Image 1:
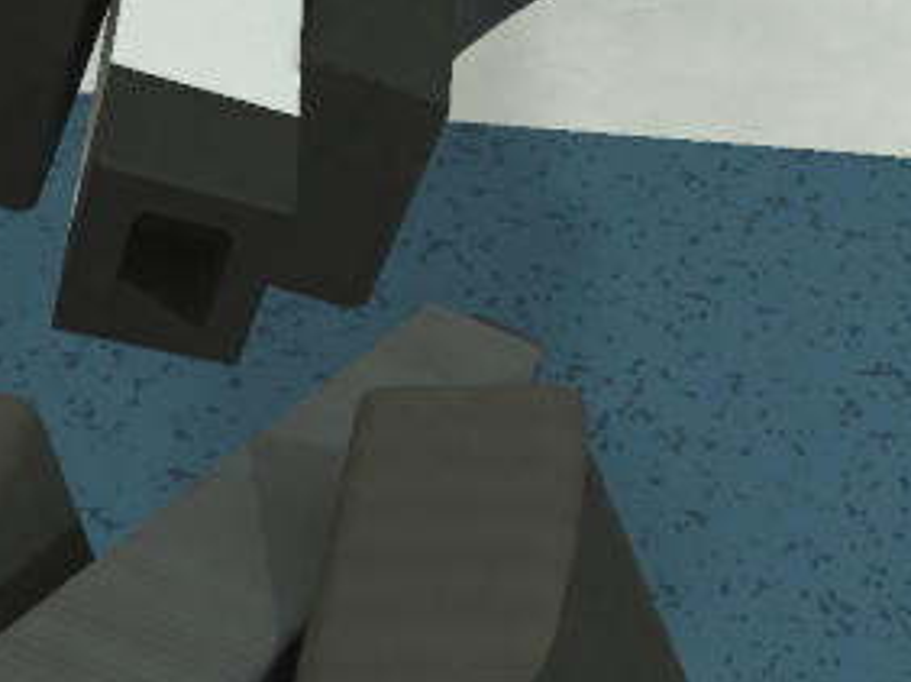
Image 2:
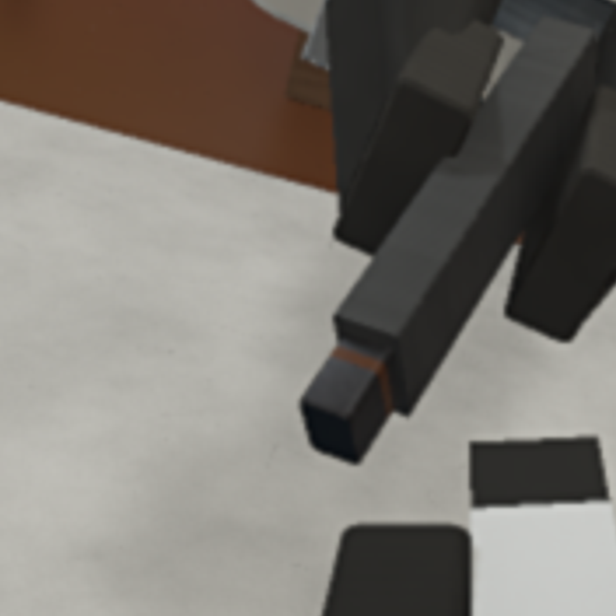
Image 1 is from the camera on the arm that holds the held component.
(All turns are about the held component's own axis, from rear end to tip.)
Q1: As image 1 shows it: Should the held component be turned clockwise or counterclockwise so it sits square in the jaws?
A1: Counterclockwise

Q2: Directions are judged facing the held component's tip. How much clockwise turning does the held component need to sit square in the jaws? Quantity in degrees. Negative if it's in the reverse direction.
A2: 23
